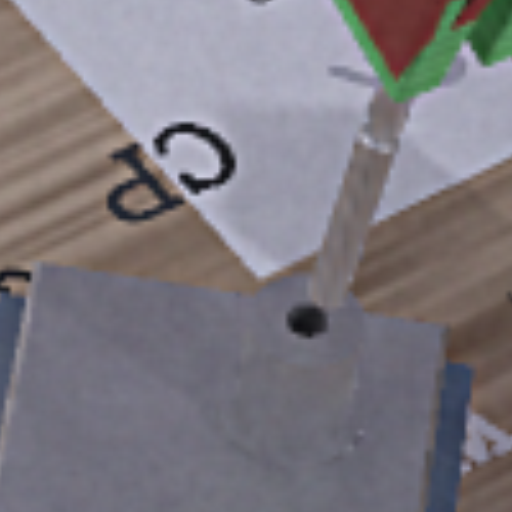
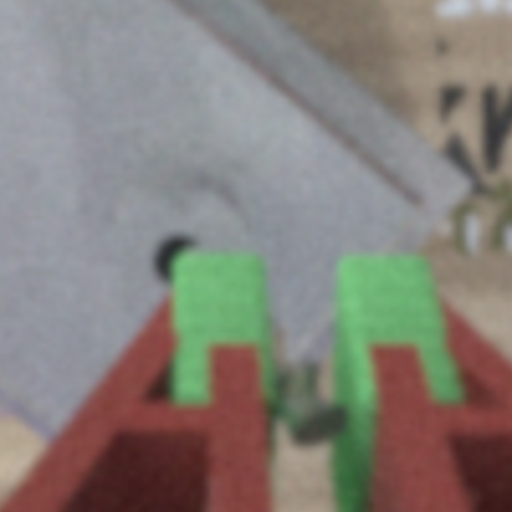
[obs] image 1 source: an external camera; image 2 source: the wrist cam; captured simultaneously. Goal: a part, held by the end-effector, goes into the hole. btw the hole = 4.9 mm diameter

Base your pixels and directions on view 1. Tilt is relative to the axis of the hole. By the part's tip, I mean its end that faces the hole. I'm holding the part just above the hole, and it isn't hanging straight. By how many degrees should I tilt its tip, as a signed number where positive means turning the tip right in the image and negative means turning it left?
5.8°
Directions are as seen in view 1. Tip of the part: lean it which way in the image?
Right
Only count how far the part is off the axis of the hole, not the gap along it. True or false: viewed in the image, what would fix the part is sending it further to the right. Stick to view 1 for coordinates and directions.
False
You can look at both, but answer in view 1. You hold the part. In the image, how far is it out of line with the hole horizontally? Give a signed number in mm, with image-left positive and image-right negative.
-2 mm
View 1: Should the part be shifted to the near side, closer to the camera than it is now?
Yes
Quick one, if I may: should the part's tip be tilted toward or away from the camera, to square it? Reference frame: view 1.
Away
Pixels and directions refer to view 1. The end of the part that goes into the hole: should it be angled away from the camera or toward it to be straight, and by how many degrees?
Away from the camera, 4.8°
